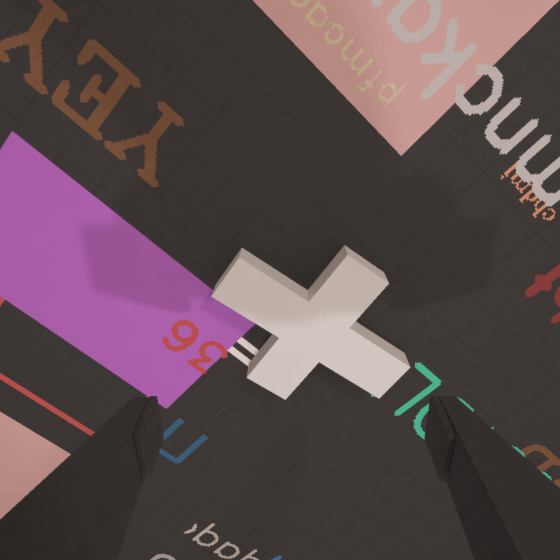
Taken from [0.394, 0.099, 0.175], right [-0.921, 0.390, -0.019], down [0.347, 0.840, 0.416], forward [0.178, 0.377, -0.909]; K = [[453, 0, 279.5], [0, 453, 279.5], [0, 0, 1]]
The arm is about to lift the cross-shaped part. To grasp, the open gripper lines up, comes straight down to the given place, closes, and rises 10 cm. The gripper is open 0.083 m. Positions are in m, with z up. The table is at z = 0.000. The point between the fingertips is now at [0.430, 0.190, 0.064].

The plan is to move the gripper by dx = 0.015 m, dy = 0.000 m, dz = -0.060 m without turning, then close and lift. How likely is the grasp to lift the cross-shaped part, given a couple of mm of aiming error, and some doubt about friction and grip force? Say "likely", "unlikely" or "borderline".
unlikely

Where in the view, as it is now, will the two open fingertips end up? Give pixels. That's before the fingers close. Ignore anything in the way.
[166, 332] and [355, 331]

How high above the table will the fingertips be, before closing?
0.004 m
